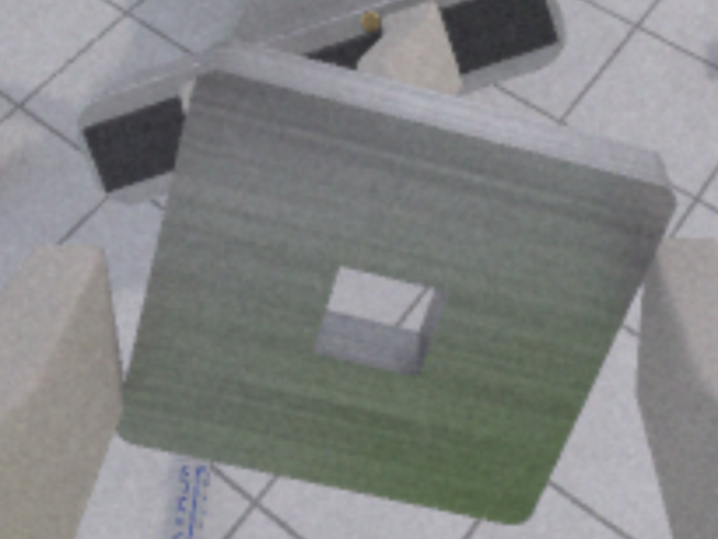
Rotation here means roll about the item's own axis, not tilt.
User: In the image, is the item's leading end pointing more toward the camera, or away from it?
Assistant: away
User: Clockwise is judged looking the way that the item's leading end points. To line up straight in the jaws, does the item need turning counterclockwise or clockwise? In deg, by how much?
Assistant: 17.4° counterclockwise
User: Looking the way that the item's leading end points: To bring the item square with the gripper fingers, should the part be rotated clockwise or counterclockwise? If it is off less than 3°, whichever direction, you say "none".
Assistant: counterclockwise
